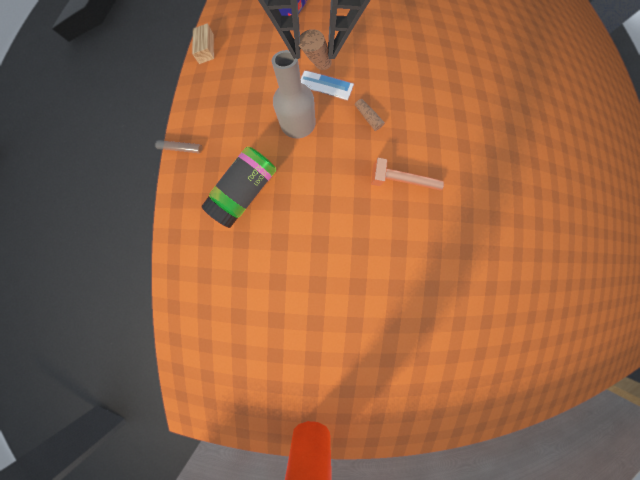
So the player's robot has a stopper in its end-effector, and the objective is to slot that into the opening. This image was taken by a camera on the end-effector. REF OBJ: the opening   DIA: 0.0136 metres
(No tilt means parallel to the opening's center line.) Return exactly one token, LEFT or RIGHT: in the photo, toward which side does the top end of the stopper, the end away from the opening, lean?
LEFT
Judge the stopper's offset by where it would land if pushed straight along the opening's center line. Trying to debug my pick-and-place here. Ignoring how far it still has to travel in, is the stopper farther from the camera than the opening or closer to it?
Closer
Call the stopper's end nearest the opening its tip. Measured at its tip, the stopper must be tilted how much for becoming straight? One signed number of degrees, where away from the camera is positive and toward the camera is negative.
-17.2°
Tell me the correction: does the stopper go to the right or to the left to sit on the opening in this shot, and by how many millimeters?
To the left, 25 millimeters
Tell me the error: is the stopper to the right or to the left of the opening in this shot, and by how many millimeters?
To the right, 25 millimeters
